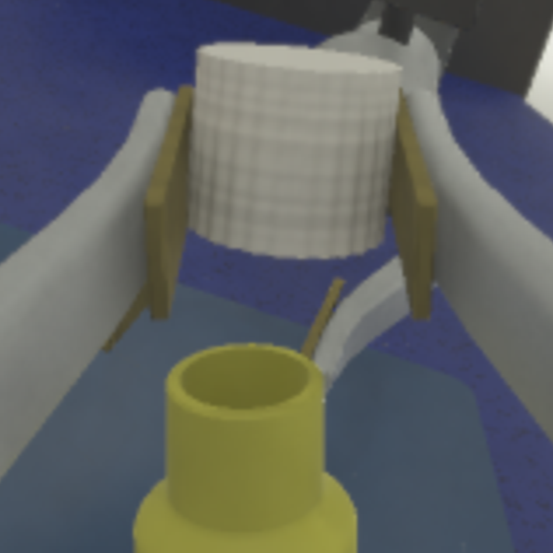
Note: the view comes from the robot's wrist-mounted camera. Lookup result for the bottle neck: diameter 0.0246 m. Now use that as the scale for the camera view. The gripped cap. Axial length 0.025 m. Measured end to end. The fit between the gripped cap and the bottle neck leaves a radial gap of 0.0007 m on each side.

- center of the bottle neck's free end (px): [245, 376]
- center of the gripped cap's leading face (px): [284, 224]
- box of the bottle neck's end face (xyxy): [168, 344, 320, 414]
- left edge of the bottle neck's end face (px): [169, 377]
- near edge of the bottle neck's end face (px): [243, 415]
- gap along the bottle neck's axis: 25.2 mm
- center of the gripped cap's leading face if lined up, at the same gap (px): [244, 217]
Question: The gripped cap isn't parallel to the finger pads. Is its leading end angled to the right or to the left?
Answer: left
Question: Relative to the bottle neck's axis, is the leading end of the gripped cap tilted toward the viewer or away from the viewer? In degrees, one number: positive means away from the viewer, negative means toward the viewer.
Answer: 0
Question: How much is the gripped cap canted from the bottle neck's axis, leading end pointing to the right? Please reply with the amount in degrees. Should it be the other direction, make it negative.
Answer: -5
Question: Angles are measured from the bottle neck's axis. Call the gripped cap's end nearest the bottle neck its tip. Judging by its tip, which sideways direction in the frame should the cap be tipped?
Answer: Right
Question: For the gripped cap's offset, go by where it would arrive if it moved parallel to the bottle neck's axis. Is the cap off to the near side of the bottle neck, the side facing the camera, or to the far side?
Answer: near
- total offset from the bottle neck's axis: 7.0 mm
